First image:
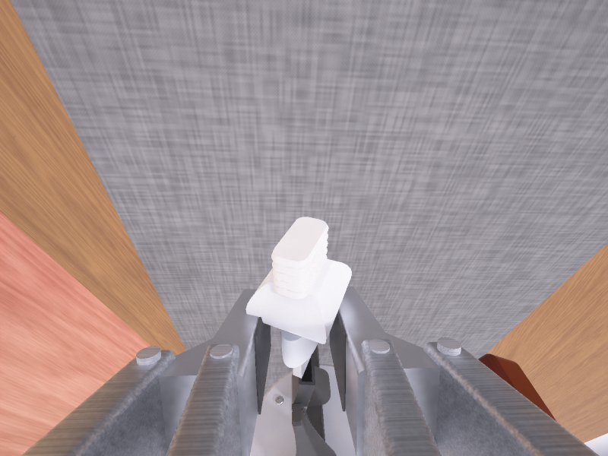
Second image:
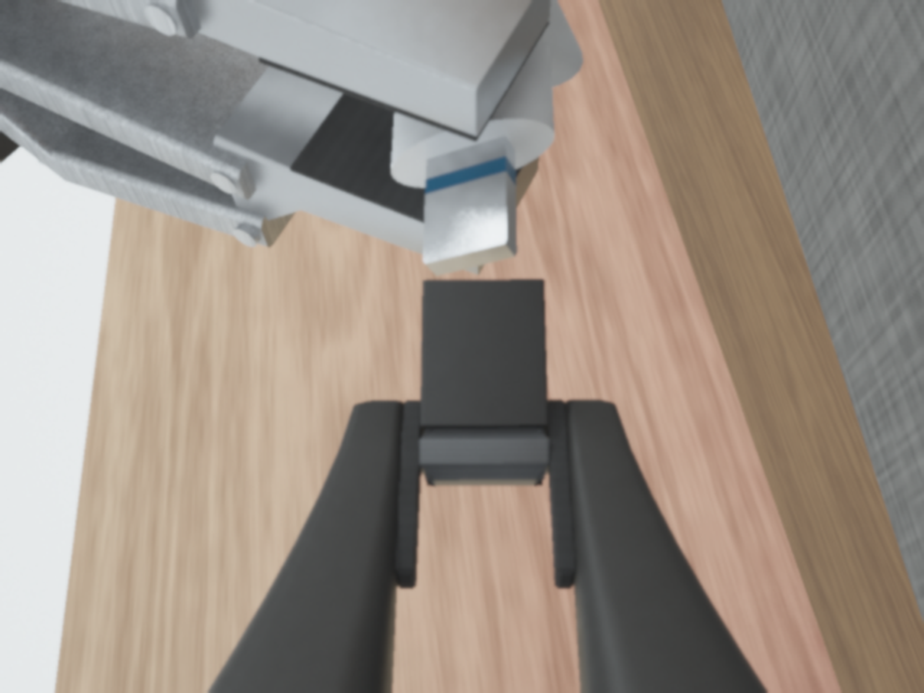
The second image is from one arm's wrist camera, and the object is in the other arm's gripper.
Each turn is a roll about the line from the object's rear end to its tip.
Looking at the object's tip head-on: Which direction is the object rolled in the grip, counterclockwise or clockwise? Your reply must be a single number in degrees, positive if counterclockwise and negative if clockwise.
24.0
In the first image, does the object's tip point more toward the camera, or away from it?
Away
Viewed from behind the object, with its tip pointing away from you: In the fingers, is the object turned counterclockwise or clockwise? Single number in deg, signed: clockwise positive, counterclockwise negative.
24.0
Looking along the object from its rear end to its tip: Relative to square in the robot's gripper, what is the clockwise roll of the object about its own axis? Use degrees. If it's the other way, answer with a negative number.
24.0
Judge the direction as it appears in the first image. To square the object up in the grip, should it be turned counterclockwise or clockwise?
Counterclockwise
